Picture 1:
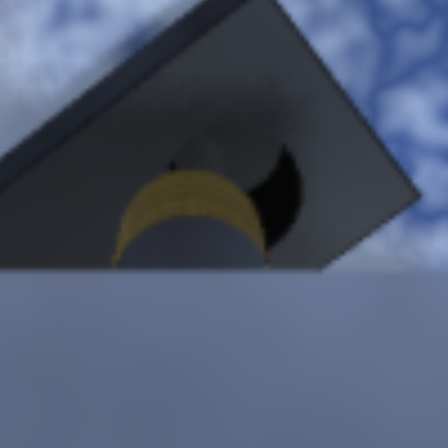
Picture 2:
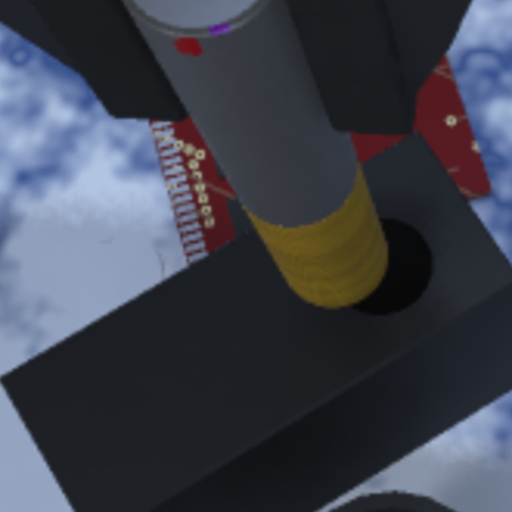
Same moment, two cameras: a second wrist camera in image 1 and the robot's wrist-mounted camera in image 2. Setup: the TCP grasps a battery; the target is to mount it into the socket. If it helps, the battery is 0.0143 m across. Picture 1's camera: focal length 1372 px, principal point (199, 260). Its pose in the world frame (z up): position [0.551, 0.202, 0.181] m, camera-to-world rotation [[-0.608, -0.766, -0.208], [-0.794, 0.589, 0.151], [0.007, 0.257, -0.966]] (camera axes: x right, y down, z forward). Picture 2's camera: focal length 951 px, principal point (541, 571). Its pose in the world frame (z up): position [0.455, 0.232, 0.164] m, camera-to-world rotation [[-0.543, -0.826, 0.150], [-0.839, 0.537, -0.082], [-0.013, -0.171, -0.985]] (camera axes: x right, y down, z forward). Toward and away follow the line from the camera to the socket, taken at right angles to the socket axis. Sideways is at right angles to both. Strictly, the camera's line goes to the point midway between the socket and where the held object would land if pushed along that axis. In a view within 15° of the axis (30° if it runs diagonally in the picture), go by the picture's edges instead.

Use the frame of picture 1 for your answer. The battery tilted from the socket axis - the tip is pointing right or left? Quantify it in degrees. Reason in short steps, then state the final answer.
Tip at (190, 237)
10 mm back along its center line: (191, 263)
If it were straight, that would be at (191, 263)
The difference has a component of 0.0 px left
At about 10.58 px/mm, that's 0.0 / 10.58 = 0.0 mm
Its back end leans asin(0.0 / 10) = 0° that way
=> 0°

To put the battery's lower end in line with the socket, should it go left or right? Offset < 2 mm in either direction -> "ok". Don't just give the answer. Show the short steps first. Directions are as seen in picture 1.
Tip at (190, 237), socket at (233, 192)
Gap along the axis ≈ 7.4 mm
Pushed straight in, it lands at (190, 221)
Its miss has a component of 42.2 px left
Scale that way ≈ 9.39 px/mm
Offset = 42.2 / 9.39 = 4.5 mm
=> Right

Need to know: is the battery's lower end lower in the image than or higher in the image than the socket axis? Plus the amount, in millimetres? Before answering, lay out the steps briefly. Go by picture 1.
Tip at (190, 237), socket at (233, 192)
Gap along the axis ≈ 7.4 mm
Pushed straight in, it lands at (190, 221)
Its miss has a component of 28.4 px down in the image
Scale that way ≈ 9.16 px/mm
Offset = 28.4 / 9.16 = 3.1 mm
=> 3.1 mm lower
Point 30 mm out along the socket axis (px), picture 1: (243, 266)
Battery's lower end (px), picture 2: (335, 258)
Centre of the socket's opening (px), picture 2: (381, 266)
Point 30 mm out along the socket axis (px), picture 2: (332, 134)
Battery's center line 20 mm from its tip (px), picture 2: (295, 170)
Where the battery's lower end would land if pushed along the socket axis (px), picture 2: (347, 284)
